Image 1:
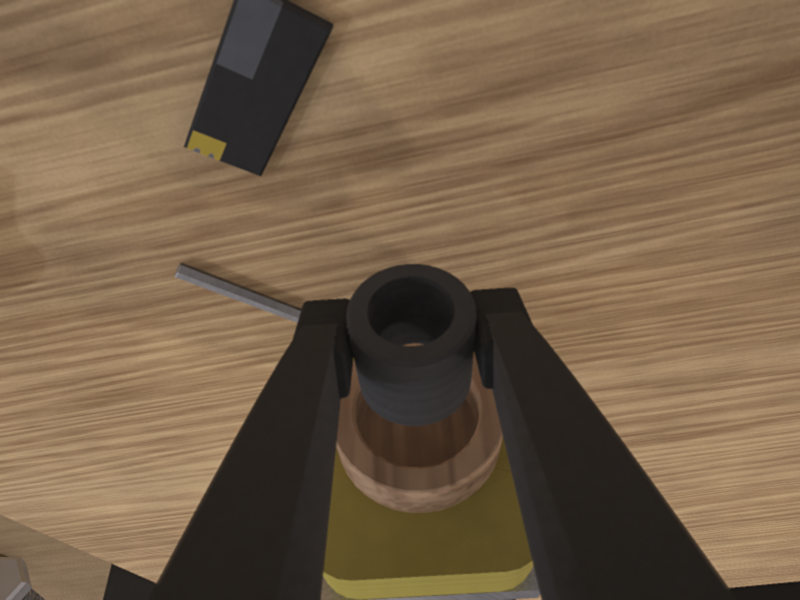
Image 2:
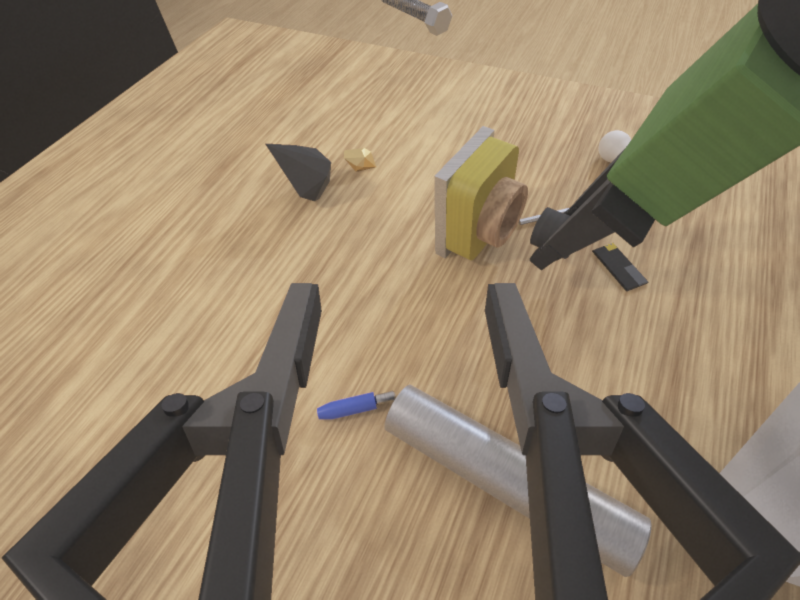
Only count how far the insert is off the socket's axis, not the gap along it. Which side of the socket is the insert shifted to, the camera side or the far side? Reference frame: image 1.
The camera side, 2.2 mm.
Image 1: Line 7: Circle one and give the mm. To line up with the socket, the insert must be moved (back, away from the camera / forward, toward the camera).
Back, away from the camera, 2.2 mm
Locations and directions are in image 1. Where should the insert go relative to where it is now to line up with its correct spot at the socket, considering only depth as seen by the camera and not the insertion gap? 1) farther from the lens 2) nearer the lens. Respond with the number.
1
